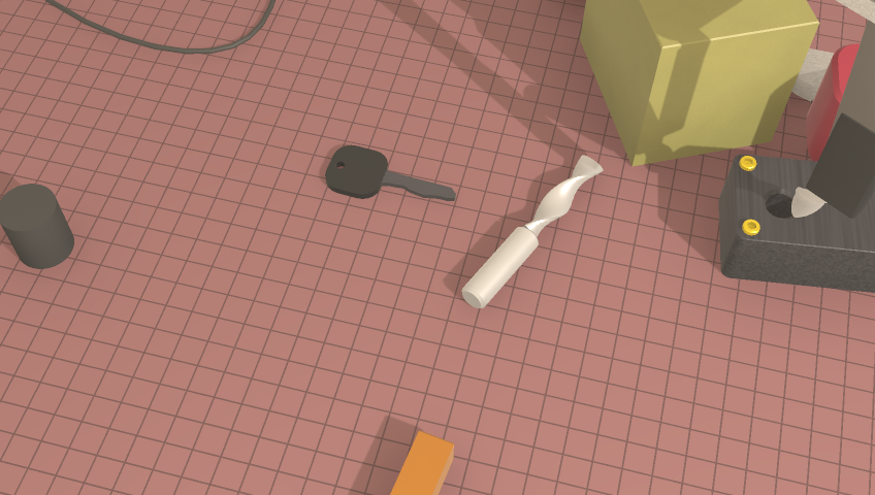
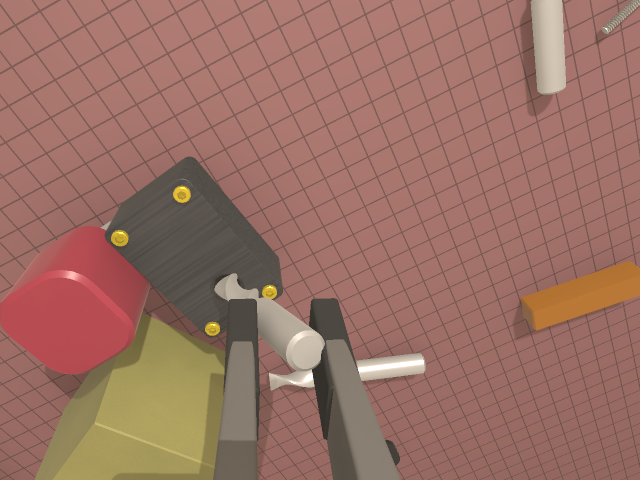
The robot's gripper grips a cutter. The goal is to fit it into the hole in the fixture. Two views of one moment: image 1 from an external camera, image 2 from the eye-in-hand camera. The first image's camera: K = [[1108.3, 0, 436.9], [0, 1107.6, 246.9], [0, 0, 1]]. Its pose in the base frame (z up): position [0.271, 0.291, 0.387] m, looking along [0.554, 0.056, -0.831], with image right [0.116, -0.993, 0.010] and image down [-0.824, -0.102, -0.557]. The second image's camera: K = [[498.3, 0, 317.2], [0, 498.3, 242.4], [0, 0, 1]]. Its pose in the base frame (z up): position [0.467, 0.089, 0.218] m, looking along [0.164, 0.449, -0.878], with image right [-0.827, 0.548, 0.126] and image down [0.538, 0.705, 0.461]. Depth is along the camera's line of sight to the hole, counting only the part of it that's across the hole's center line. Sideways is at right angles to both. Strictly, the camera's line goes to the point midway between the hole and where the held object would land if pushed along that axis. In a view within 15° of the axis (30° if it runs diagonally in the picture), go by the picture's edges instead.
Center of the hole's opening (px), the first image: (781, 203)
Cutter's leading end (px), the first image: (798, 203)
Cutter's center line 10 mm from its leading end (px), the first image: (807, 198)
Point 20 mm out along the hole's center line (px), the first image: (795, 173)
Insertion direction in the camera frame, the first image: [-0.01, 0.56, 0.83]
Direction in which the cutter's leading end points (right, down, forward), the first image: [-0.04, 0.15, 0.99]
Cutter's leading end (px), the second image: (226, 283)
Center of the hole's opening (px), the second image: (227, 288)
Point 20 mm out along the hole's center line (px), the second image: (225, 314)
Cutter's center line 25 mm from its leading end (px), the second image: (242, 297)
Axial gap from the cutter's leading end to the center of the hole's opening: 5.6 mm
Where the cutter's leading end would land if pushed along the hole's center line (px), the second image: (226, 276)
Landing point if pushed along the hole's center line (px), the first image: (794, 212)

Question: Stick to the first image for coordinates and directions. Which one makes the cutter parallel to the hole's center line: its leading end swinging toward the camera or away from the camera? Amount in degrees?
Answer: Toward, 21°

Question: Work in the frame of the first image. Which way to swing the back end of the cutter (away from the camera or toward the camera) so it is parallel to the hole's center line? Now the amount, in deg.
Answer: Away, 21°

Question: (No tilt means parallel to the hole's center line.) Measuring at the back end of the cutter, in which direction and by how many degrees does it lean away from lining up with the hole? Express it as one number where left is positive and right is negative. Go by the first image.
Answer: -13°

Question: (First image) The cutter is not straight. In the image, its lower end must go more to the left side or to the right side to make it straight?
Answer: right

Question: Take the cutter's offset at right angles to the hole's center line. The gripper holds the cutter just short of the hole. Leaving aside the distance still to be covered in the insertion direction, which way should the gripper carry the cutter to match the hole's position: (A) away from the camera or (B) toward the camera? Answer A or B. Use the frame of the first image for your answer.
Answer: A

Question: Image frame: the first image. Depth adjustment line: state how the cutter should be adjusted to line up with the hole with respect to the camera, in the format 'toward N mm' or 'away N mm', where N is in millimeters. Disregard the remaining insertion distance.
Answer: away 1.4 mm

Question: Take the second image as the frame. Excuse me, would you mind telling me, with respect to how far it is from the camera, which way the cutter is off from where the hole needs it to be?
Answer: Too near the camera

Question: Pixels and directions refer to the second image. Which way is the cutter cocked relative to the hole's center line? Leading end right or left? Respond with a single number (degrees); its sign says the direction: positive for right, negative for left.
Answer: -15
